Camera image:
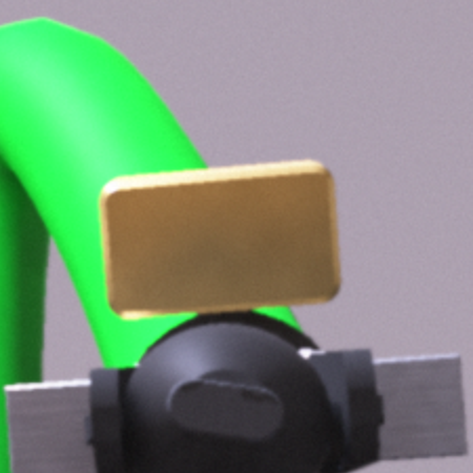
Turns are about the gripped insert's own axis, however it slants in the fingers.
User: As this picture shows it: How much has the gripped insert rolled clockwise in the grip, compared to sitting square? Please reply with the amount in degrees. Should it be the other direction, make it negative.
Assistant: 13
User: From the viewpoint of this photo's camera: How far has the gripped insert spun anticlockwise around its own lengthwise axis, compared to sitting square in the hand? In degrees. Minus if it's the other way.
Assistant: -13
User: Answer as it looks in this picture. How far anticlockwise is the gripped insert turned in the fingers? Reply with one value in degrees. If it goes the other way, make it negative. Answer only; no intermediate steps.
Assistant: -13
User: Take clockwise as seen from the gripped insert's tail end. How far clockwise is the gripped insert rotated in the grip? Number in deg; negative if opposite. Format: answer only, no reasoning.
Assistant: -13
